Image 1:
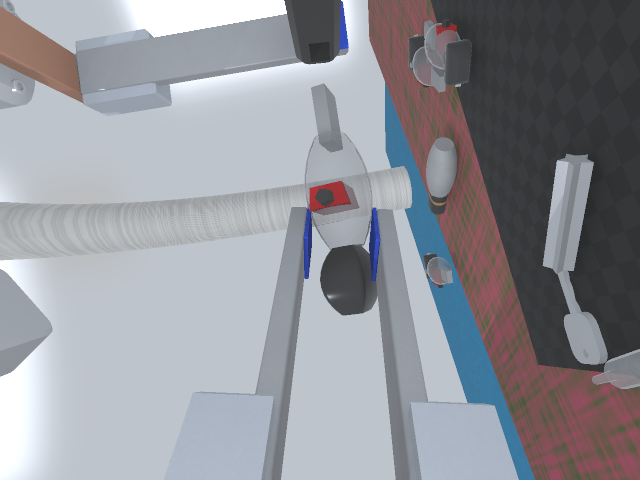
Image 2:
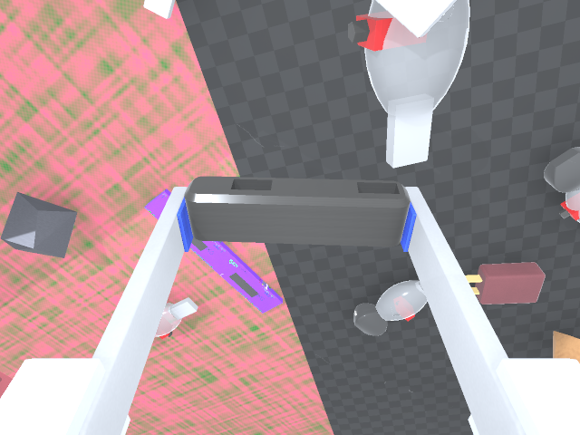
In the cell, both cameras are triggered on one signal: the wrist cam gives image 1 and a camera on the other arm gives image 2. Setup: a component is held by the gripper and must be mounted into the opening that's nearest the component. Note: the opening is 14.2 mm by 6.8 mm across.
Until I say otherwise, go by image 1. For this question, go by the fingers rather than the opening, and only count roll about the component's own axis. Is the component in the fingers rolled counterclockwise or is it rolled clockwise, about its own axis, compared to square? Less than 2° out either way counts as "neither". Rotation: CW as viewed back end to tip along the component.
Counterclockwise
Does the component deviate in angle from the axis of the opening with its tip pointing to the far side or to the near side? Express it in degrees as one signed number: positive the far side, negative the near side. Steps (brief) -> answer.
If it were straight, the component would be seen about 71° from end-on
It's seen about 64° from end-on
Its back end leans 71 - 64 = 7° to the near side, so its tip points to the far side
So: 7
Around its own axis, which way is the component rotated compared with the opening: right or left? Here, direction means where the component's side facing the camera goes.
Left
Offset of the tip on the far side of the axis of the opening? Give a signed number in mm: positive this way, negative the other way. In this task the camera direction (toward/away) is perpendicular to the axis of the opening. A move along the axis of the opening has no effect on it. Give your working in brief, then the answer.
Image 1: tip at [323, 91], opening at [319, 52]
Image 2: tip at [406, 161], opening at [377, 187]
Let g be the gap along the axis, d the offset away from image 1's camera, and s the offset to the right in image 1
s ≈ 0.0 mm
In image 1 it looks 13.1 mm out along the axis: 0.91 g + 0.41 d = 13.1
In image 2 it looks 7.7 mm across the axis (right is positive): 0.97 d - 0.23 s = 7.7
Solving: g = 10.8 mm, d = 7.9 mm
So: 7.9
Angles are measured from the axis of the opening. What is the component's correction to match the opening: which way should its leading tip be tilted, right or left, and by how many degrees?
Right, 4 degrees
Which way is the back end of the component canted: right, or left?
It's canted right.
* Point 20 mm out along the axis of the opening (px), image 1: [324, 110]
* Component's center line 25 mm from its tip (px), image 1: [333, 157]
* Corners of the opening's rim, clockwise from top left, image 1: [308, 43], [329, 41], [329, 60], [311, 62]
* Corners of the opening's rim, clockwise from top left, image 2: [356, 182], [396, 183], [399, 193], [358, 192]
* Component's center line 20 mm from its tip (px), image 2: [410, 102]
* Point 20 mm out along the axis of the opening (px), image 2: [386, 135]
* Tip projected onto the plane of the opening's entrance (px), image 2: [400, 188]
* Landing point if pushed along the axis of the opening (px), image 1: [320, 62]
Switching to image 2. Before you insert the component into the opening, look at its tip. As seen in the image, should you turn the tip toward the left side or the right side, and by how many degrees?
The left side, 7 degrees
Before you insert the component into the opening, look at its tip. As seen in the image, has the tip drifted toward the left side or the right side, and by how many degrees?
The right side, 7 degrees
